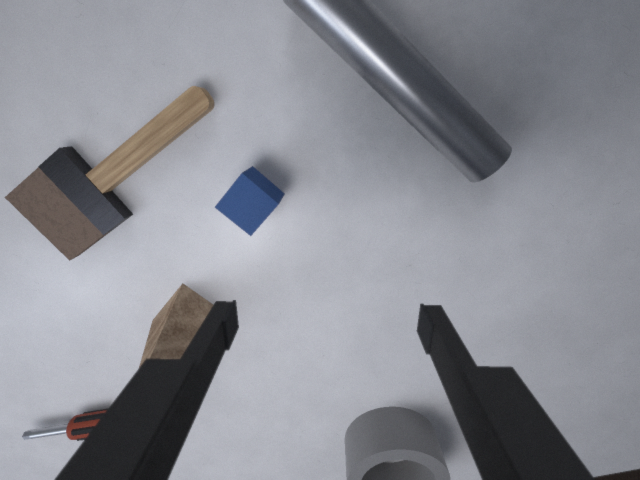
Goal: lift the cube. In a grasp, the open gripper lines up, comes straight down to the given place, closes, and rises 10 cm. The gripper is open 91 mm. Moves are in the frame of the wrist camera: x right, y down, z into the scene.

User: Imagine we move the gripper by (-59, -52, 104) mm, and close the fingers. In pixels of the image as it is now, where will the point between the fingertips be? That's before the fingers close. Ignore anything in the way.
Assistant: (254, 223)

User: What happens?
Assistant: It slips out as the fingers close.

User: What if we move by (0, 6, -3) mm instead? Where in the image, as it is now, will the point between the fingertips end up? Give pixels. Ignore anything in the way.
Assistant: (327, 329)

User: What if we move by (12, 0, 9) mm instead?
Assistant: (350, 311)

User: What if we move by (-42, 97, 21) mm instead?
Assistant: (253, 476)

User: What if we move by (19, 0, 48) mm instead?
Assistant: (355, 298)

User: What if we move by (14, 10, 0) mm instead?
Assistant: (354, 335)

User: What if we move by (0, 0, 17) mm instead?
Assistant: (326, 308)

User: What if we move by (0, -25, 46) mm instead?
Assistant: (325, 259)

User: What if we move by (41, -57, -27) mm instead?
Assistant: (425, 195)
